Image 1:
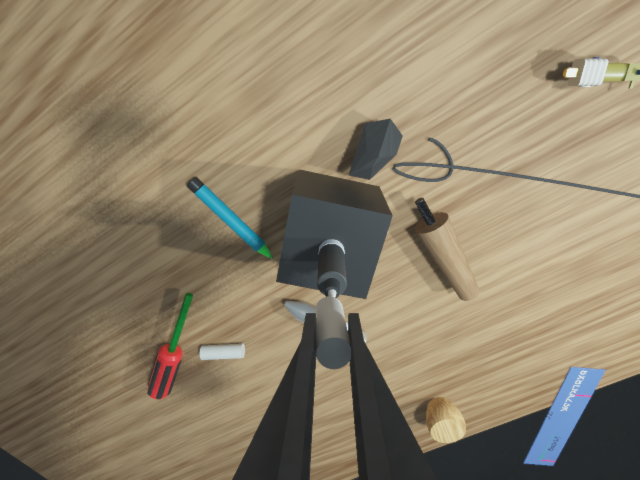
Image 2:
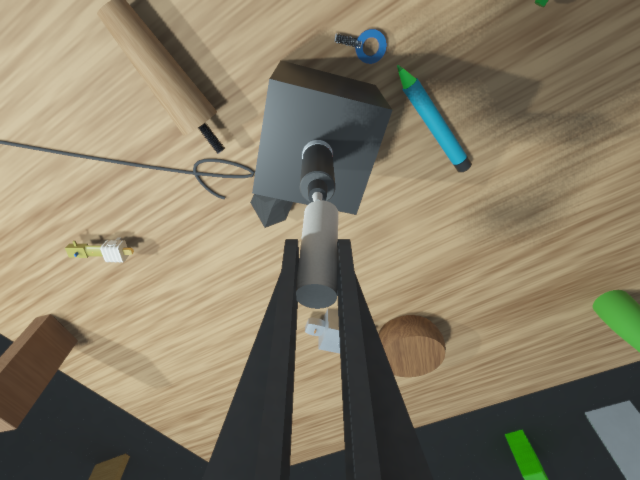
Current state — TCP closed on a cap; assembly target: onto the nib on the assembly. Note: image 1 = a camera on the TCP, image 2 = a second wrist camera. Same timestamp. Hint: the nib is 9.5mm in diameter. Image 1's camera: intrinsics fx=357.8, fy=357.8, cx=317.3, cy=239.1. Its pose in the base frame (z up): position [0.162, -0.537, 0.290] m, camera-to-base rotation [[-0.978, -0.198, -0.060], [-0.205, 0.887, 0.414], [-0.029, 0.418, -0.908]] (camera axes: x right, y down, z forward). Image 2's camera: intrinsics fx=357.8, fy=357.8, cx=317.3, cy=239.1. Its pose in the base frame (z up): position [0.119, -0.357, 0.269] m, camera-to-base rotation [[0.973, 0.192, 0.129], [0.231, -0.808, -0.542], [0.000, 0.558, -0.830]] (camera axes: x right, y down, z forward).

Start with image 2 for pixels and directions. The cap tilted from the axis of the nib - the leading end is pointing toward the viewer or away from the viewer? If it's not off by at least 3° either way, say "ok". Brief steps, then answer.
If it were straight, the cap would be seen about 30° from end-on
It's seen about 41° from end-on
Its back end leans 41 - 30 = 11° away from the viewer, so its leading end points toward the viewer
=> Toward
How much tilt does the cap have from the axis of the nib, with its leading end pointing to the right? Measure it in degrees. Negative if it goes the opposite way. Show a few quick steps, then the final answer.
Leading end at (321, 213)
30 mm back along its center line: (317, 267)
If it were straight, that would be at (322, 255)
The difference has a component of 4.4 px to the left
At about 2.79 px/mm, that's 4.4 / 2.79 = 1.6 mm
Its back end leans asin(1.6 / 30) = 3° that way, so its leading end points to the right
=> 3
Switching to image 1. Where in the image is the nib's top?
(332, 298)
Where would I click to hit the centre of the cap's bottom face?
(329, 309)
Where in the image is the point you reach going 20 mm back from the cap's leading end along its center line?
(331, 327)
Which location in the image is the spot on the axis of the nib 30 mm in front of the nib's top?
(332, 335)
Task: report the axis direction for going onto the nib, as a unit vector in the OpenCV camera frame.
[0.03, -0.42, 0.91]
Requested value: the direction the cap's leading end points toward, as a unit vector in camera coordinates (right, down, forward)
[-0.02, -0.22, 0.97]
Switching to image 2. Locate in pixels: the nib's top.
(317, 202)
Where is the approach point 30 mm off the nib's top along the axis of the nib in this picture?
(317, 240)
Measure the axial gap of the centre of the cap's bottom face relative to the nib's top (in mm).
9.6 mm
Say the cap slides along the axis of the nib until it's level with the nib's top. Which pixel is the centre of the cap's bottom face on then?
(321, 202)
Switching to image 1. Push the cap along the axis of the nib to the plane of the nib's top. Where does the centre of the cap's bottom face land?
(329, 298)
